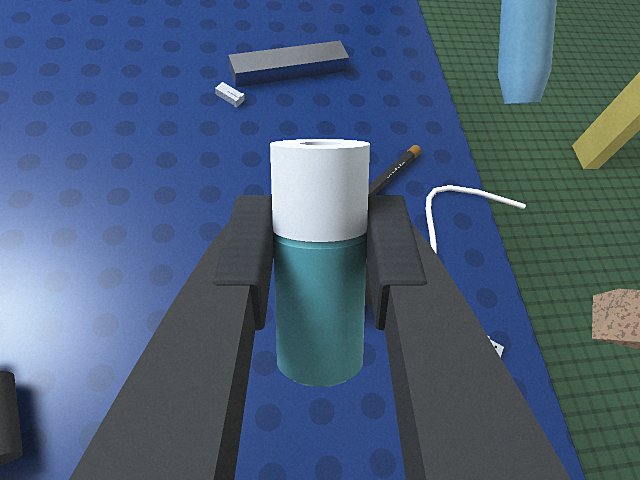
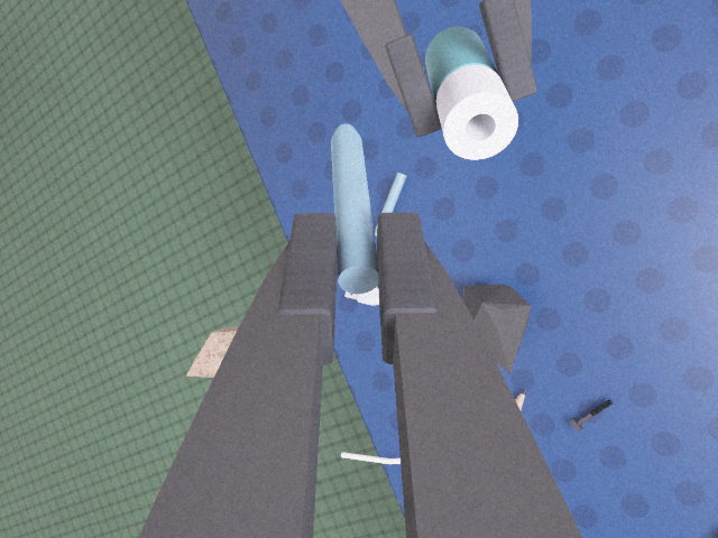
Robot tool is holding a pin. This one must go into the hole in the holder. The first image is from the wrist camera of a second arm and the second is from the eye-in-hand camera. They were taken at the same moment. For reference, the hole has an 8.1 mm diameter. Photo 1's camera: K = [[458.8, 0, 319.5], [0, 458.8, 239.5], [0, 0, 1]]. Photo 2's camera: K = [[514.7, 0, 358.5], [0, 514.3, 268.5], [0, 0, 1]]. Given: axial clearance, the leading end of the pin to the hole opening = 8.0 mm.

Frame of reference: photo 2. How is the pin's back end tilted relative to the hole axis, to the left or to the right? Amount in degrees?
Right, 3 degrees

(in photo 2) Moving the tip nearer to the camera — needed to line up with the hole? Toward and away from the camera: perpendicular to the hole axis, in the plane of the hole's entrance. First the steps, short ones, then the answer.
Photo 2: tip at (345, 133), hole at (480, 127)
Photo 1: tip at (522, 103), hole at (320, 143)
Let g be the gap along the axis, d the offset away from photo 2's camera, and s the offset to the right in photo 2
s ≈ -35.1 mm
In photo 2 it looks -12.3 mm out along the axis: 0.51 g + 0.84 d + 0.2 s = -12.3
In photo 1 it looks 6.4 mm out along the axis: 1.0 g + 0.09 d + 0.02 s = 6.4
Solving: g = 8.1 mm, d = -11.2 mm
Final answer: No

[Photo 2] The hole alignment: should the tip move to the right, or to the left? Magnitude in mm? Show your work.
Tip at (345, 133), hole at (480, 127)
Gap along the axis ≈ 8.0 mm
Pushed straight in, it lands at (345, 118)
Its miss has a component of 131.3 px to the left
Scale that way ≈ 3.74 px/mm
Offset = 131.3 / 3.74 = 35.1 mm
Final answer: Right, 35.1 mm

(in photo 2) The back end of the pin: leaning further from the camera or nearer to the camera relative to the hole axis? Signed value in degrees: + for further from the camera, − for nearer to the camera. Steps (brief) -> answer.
Tip at (345, 133)
50 mm back along its center line: (358, 271)
If it were straight, that would be at (342, 265)
The difference has a component of 10.0 px further from the camera
At about 3.97 px/mm, that's 10.0 / 3.97 = 2.5 mm
Its back end leans asin(2.5 / 50) = 3° that way, so its tip points nearer to the camera
Final answer: 3
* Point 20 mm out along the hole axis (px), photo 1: (320, 36)
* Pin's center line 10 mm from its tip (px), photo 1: (526, 36)
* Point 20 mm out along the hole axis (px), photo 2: (495, 167)
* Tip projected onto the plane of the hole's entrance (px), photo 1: (515, 152)

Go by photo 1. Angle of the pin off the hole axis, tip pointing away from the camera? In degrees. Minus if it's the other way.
-3
